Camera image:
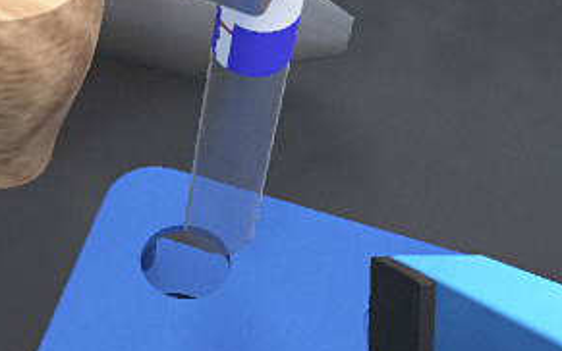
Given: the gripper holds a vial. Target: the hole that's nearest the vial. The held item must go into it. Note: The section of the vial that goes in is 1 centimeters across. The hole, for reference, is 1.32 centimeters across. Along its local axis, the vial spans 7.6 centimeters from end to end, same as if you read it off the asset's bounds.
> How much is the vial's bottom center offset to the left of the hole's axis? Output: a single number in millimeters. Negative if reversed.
-4
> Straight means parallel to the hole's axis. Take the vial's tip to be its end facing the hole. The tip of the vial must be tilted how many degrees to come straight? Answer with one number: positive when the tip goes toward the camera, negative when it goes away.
-3°
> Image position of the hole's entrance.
(185, 261)
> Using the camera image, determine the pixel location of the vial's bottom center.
(218, 230)
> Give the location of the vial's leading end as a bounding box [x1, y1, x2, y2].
[186, 205, 250, 255]
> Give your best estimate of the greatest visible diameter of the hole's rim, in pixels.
91
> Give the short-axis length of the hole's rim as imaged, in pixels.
73
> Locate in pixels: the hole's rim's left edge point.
(140, 255)
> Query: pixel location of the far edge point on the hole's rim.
(191, 225)
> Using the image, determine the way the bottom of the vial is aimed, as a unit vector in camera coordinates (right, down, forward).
[0.01, 0.61, 0.80]
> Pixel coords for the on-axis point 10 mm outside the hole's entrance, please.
(191, 222)
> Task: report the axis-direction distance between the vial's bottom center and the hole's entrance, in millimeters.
8
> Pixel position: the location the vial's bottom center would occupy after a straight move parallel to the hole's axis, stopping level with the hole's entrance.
(213, 261)
